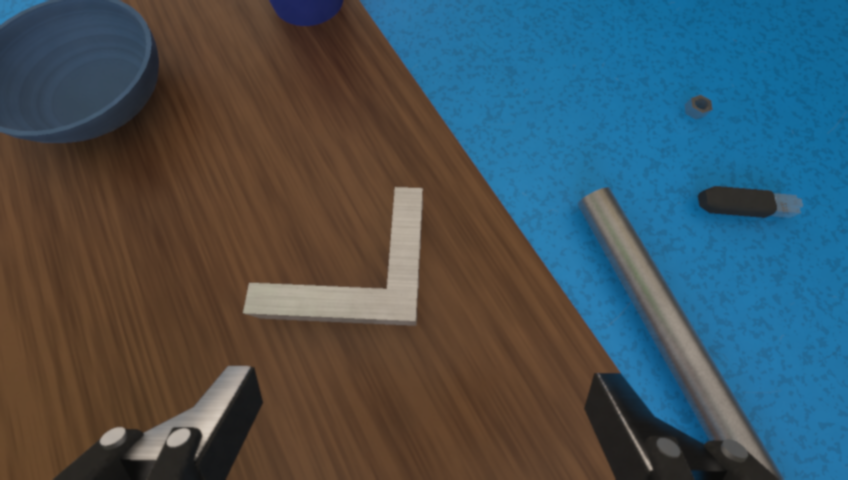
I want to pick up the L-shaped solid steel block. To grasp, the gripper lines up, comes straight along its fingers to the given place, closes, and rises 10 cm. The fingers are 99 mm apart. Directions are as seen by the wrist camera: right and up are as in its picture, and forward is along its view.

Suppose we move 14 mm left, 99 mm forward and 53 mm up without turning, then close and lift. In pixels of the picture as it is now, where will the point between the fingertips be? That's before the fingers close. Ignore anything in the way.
[399, 224]

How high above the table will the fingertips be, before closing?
10 mm

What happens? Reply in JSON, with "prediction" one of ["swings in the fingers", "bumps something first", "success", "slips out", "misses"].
{"prediction": "success"}
